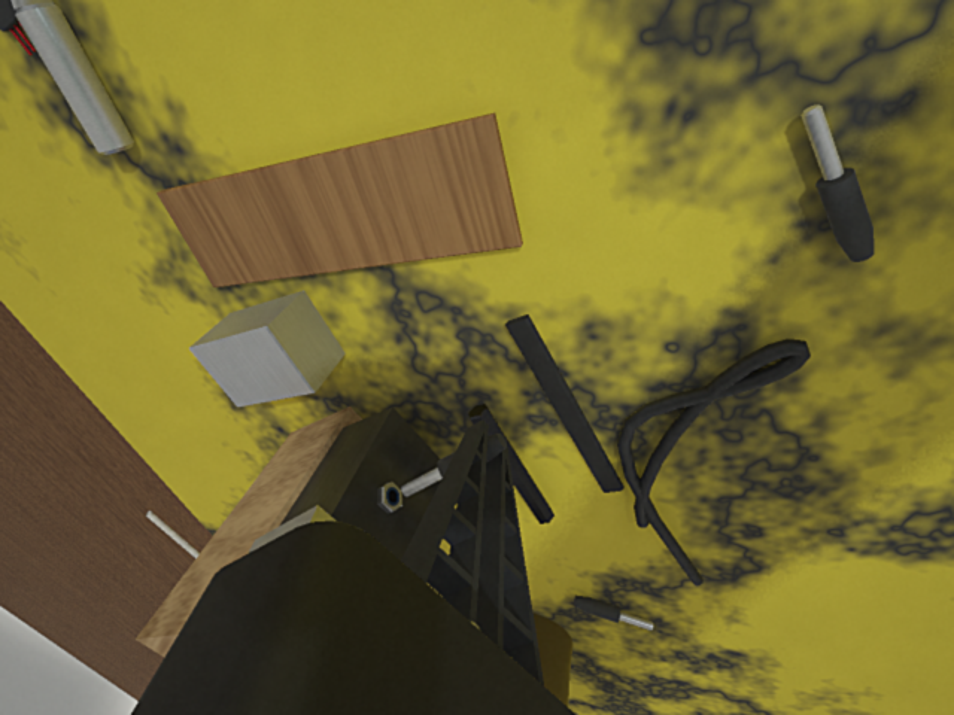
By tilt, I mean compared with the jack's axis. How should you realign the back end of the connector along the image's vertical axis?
Tilt it down

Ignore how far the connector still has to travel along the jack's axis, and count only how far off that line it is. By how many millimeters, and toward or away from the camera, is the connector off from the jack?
2.9 mm toward the camera.

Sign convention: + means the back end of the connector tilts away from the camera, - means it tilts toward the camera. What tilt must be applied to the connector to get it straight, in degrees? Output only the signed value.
-9

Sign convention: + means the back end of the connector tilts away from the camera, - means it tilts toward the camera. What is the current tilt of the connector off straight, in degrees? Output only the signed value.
+9

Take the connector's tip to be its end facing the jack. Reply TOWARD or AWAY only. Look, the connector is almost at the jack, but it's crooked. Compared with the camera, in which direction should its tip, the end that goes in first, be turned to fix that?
AWAY
